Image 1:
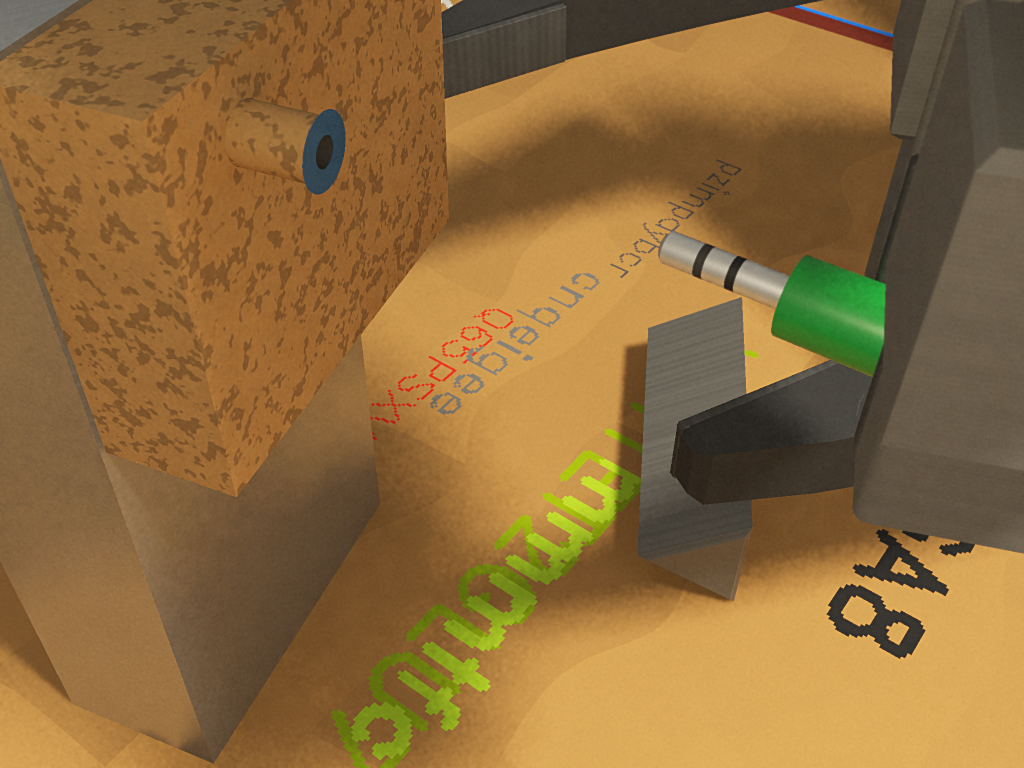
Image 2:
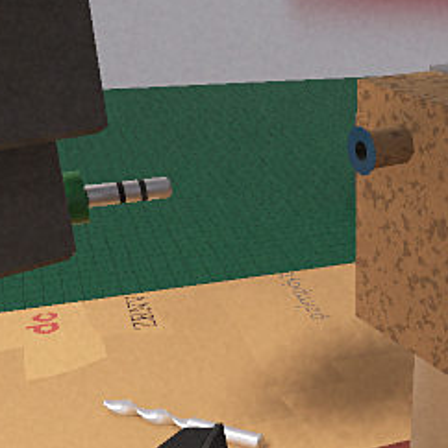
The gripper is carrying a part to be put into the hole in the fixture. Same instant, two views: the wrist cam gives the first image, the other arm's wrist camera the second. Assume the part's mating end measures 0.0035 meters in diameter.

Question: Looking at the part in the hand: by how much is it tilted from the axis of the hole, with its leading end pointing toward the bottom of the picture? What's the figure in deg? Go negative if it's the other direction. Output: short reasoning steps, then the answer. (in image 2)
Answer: Leading end at [170, 186]
10 mm back along its center line: [109, 193]
If it were straight, that would be at [112, 197]
The difference has a component of 3.8 px toward the top of the picture
At about 6.25 px/mm, that's 3.8 / 6.25 = 0.6 mm
Its back end leans asin(0.6 / 10) = 3° that way, so its leading end points toward the bottom of the picture
Answer: +3

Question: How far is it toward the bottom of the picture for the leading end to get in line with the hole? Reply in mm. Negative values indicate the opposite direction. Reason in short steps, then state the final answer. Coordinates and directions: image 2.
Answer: Leading end at [170, 186], hole at [361, 151]
Gap along the axis ≈ 39.7 mm
Pushed straight in, it lands at [358, 152]
Its miss has a component of 1.1 px toward the bottom of the picture
Scale that way ≈ 5.17 px/mm
Offset = 1.1 / 5.17 = 0.2 mm
Answer: -0.2

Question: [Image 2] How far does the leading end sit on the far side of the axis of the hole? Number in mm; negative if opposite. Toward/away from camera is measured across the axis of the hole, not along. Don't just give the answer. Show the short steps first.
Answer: Image 2: leading end at [170, 186], hole at [361, 151]
Image 1: leading end at [663, 245], hole at [324, 152]
Let g be the gap along the axis, d the offset away from image 2's camera, and s the offset downward in image 2
s ≈ 0.2 mm
In image 2 it looks 33.3 mm out along the axis: 0.82 g + 0.57 d = 33.3
In image 1 it looks 35.1 mm out along the axis: 0.89 g - 0.26 d + 0.38 s = 35.1
Solving: g = 39.7 mm, d = 1.3 mm
Answer: +1.3

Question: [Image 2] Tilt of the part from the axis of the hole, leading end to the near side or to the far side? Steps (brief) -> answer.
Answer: If it were straight, the part would be seen about 69° from end-on
It's seen about 80° from end-on
Its back end leans 80 - 69 = 11° to the far side, so its leading end points to the near side
Answer: Near side
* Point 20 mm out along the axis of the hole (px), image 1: [489, 192]
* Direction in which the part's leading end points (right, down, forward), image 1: [-0.83, -0.40, 0.39]
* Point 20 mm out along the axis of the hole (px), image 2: [273, 167]
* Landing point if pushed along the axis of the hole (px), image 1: [320, 161]
